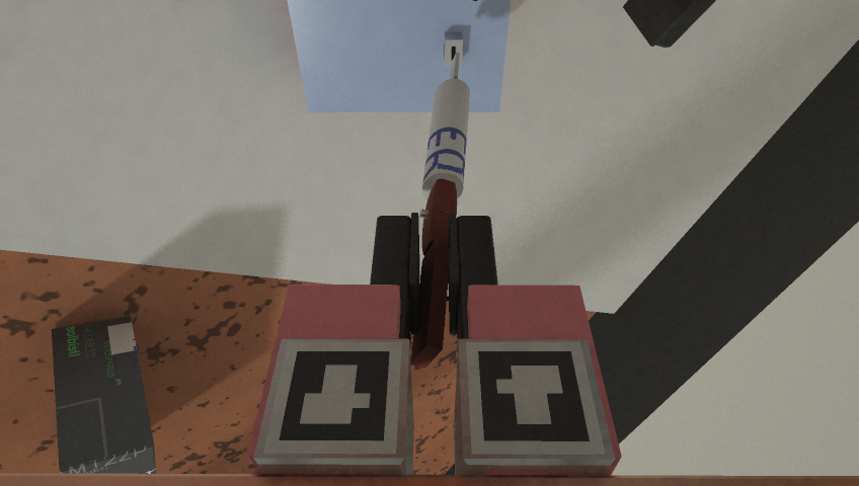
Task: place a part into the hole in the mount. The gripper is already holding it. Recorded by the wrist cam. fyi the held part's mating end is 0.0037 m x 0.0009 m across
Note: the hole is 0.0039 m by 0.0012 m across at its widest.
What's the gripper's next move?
Swing the part's back end 6 degrees to the right and 10 degrees toward the viewer, pivoting on its tip. Roll it 19 degrees anticlockwise, as seen from its back end. Shift the part 4 mm away from the viewer. Then push it straight in.
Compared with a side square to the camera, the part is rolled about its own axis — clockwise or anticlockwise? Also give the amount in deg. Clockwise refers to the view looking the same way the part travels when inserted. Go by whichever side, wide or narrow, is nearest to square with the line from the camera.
Clockwise, 16 degrees
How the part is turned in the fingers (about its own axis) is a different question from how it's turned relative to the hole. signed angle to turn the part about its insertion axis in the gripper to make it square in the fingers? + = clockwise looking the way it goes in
-19°
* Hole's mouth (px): (453, 53)
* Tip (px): (455, 57)
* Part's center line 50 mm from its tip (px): (439, 216)
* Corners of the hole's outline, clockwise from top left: (451, 46), (455, 46), (455, 60), (451, 60)
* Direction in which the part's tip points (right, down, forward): [0.09, -0.82, 0.56]
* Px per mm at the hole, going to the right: 3.7
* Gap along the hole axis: 10 mm
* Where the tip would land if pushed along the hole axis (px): (454, 40)
